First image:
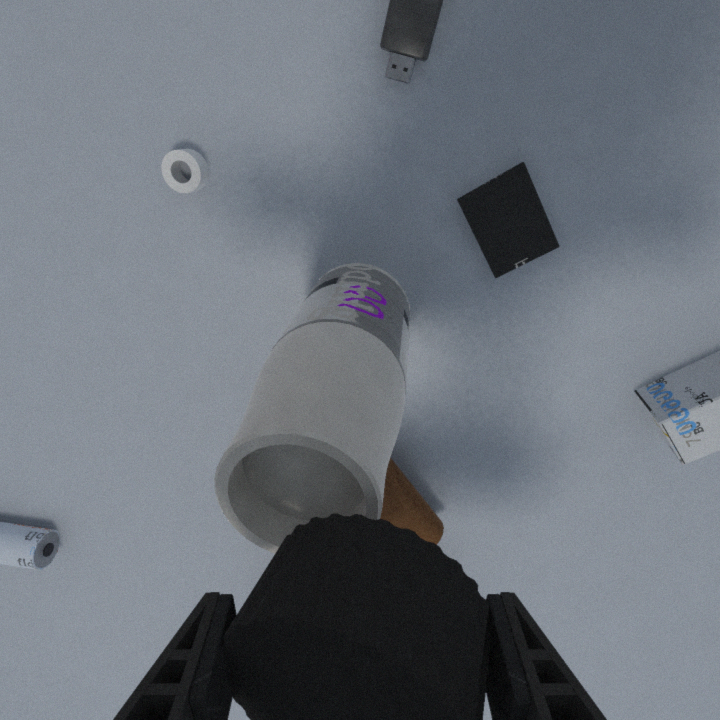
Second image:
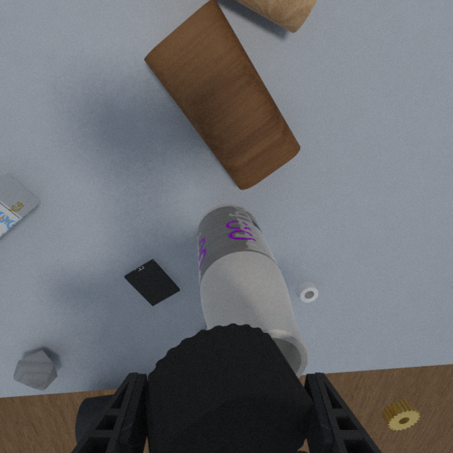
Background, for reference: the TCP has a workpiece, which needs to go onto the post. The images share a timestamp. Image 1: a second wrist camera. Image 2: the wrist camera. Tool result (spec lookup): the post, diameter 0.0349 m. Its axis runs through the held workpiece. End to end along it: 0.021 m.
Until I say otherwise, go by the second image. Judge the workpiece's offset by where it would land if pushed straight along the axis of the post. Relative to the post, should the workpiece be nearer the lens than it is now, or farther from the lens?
Farther
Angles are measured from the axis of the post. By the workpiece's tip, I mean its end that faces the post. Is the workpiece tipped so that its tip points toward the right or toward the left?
Its tip points toward the left.
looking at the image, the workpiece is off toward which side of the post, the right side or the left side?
the left side
